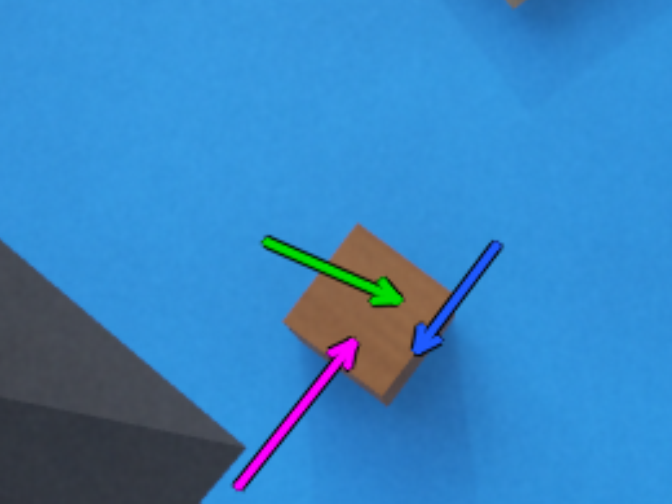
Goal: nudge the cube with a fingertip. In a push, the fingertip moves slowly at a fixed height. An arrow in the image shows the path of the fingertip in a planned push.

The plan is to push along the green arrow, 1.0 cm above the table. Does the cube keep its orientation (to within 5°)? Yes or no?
No
